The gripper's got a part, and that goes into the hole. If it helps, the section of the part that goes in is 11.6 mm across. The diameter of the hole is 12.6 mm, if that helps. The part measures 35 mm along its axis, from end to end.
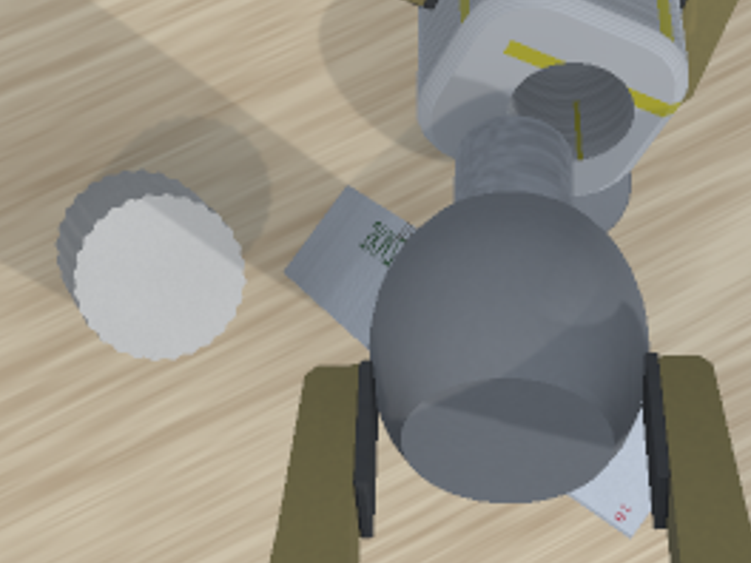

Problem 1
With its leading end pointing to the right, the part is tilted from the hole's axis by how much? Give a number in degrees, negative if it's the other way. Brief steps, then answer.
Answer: Leading end at (514, 155)
30 mm back along its center line: (508, 396)
If it were straight, that would be at (521, 382)
The difference has a component of 14.1 px to the left
At about 11.34 px/mm, that's 14.1 / 11.34 = 1.2 mm
Its tail end leans asin(1.2 / 30) = 2° that way, so its leading end points to the right
So: 2
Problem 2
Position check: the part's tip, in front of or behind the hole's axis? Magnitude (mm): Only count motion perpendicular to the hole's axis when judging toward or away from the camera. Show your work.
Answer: Leading end at (514, 155), hole at (570, 113)
Gap along the axis ≈ 2.5 mm
Pushed straight in, it lands at (513, 138)
Its miss has a component of 23.1 px away from the viewer
Scale that way ≈ 7.71 px/mm
Offset = 23.1 / 7.71 = 3.0 mm
So: 3.0 mm behind
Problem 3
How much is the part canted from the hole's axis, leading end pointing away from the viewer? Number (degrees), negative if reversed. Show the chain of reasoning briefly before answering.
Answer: If it were straight, the part would be seen about 41° from end-on
It's seen about 45° from end-on
Its tail end leans 45 - 41 = 4° away from the viewer, so its leading end points toward the viewer
So: -4
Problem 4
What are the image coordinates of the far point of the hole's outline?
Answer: (572, 161)
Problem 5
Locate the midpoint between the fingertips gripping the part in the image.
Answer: (509, 383)
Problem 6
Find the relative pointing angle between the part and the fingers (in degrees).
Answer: 5
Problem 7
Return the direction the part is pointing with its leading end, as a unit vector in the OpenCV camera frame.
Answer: [0.00, -0.77, 0.63]
